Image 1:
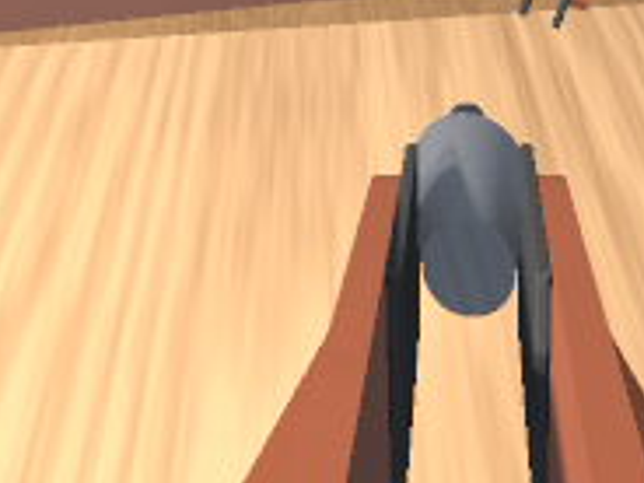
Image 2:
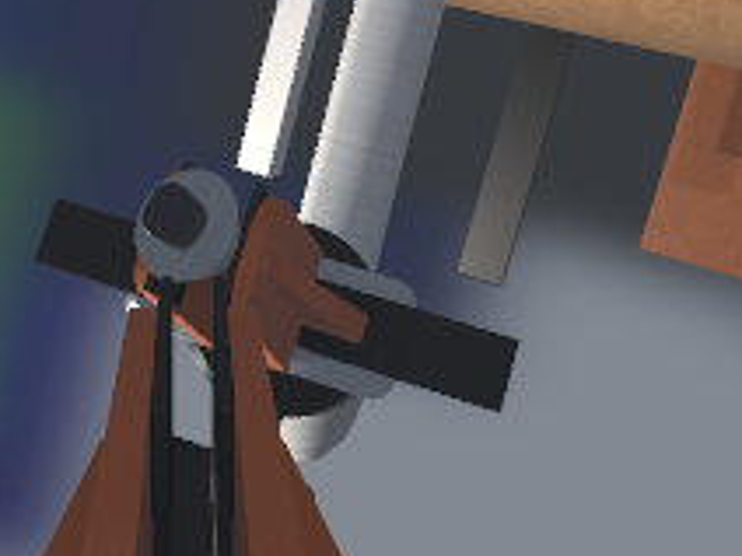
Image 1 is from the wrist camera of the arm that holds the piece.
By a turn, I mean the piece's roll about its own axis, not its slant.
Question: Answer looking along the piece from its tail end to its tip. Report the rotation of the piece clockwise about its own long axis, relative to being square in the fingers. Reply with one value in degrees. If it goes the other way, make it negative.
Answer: -16

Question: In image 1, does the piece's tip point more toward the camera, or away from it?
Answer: Away

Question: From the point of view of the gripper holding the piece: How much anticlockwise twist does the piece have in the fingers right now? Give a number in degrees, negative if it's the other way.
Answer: 16

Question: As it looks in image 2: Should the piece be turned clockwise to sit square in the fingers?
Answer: No
